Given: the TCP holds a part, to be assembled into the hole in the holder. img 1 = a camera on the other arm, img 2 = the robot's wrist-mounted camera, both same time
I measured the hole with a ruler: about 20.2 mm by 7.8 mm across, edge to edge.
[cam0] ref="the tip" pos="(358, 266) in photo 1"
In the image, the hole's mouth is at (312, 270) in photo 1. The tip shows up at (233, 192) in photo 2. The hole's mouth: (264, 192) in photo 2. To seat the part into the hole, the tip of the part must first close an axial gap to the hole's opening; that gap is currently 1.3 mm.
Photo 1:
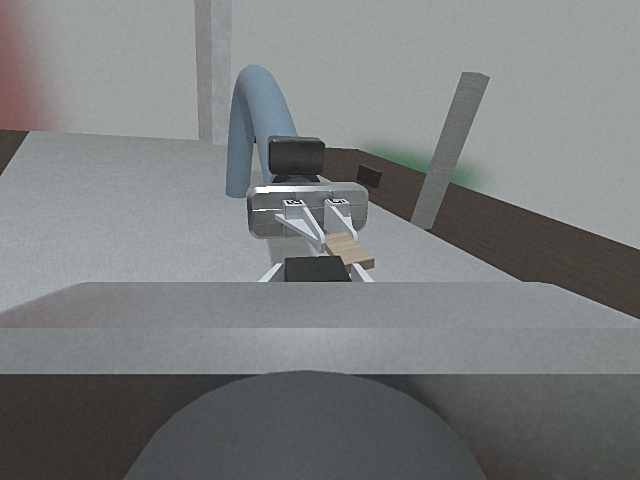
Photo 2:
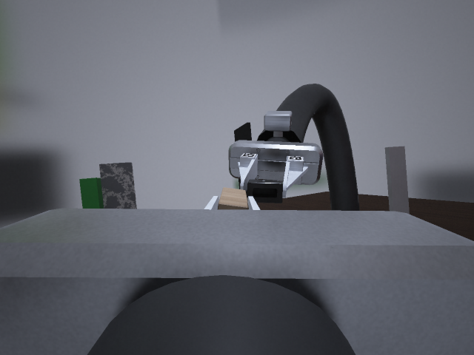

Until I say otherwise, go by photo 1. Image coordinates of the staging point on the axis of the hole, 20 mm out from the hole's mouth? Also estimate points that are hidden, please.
(307, 251)
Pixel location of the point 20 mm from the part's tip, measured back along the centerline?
(346, 252)
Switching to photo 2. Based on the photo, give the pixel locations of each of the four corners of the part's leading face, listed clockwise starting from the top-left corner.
(223, 187), (245, 190), (244, 197), (222, 194)
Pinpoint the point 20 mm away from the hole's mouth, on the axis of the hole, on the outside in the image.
(266, 196)
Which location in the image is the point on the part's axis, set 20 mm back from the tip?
(233, 199)
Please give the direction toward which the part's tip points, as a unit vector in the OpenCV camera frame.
[-0.01, -0.17, 0.99]
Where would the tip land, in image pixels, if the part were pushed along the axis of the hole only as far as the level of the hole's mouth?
(234, 192)
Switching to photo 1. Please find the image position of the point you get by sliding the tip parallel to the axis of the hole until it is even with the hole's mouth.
(359, 267)
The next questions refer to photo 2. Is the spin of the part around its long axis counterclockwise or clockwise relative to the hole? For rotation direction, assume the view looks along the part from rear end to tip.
clockwise
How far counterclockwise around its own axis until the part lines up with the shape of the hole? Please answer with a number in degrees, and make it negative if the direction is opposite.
7.3
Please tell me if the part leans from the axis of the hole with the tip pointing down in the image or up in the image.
up
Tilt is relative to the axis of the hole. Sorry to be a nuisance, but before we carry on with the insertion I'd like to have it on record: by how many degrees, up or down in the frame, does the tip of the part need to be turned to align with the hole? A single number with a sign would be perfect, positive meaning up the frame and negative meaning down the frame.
-6.2°
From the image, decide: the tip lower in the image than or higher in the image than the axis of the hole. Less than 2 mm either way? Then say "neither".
neither
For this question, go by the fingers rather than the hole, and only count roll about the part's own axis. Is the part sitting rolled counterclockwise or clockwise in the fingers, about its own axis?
clockwise
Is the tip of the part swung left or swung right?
It's swung left.
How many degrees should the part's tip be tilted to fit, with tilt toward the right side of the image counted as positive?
5.2°
